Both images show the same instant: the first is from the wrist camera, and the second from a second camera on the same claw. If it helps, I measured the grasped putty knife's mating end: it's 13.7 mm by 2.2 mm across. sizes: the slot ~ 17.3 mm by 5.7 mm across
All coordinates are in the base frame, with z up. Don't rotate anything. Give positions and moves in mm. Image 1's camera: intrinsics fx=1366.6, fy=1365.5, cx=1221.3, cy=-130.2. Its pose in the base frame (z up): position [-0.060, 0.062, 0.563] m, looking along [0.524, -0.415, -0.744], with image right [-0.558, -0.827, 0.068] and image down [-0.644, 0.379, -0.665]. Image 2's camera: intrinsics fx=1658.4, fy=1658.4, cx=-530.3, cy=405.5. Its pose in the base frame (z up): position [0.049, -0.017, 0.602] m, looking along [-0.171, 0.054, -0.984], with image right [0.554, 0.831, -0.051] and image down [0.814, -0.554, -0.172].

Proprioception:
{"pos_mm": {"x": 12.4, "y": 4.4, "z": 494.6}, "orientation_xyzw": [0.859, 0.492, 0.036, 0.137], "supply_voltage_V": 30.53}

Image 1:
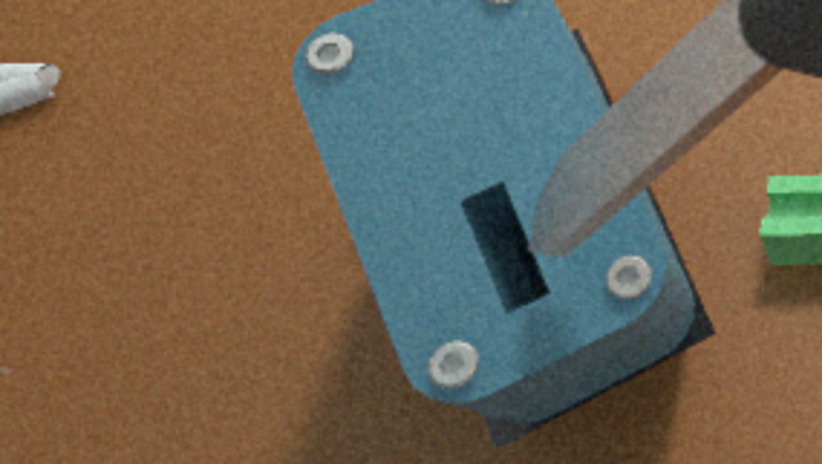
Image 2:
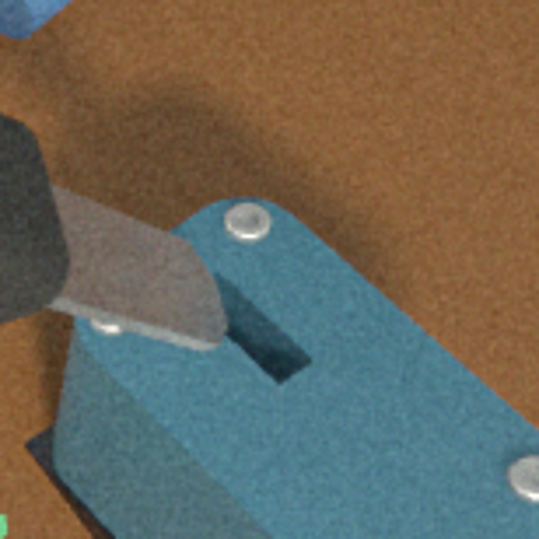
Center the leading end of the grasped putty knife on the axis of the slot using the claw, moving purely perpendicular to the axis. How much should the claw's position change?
{"x": 1.9, "y": 5.0, "z": 0.7}
